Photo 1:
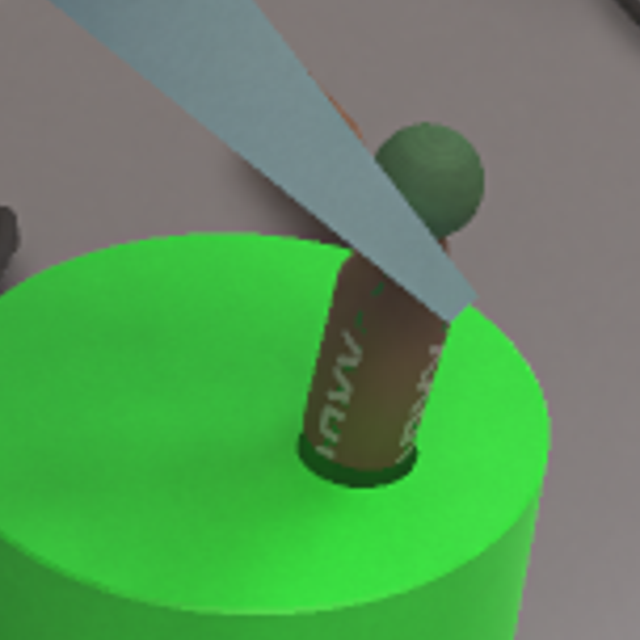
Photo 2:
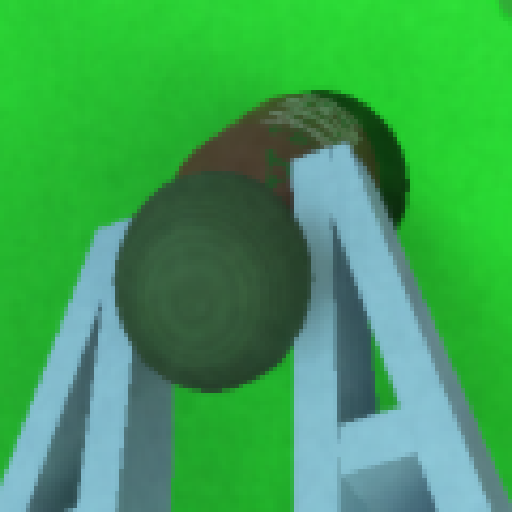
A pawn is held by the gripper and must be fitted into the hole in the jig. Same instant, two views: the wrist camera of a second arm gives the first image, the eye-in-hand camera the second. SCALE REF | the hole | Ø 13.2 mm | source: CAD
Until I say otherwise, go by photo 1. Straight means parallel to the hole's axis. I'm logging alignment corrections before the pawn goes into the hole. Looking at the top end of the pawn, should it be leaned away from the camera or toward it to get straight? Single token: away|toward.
away
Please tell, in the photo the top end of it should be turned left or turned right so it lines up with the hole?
left
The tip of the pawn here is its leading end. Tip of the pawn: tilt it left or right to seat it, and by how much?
Right by 6.7°
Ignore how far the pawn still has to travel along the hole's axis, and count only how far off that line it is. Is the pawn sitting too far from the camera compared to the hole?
Yes
